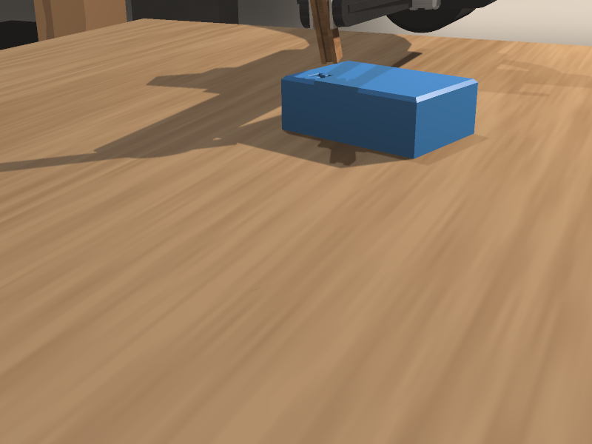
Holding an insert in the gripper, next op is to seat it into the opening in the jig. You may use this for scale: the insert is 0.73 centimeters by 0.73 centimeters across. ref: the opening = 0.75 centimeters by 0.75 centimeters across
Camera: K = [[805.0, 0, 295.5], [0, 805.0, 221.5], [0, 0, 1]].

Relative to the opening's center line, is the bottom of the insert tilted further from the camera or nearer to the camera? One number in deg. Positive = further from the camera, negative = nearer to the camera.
11

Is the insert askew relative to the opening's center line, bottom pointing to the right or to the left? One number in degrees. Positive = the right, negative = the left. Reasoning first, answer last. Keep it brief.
Bottom at (332, 60)
20 mm back along its center line: (324, 15)
If it were straight, that would be at (332, 13)
The difference has a component of 8.3 px to the left
At about 2.39 px/mm, that's 8.3 / 2.39 = 3.5 mm
Its upper end leans asin(3.5 / 20) = 10° that way, so its bottom points to the right
So: 10
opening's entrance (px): (320, 75)
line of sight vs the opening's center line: 78°
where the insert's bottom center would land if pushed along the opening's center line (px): (332, 77)
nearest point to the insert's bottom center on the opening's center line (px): (320, 58)
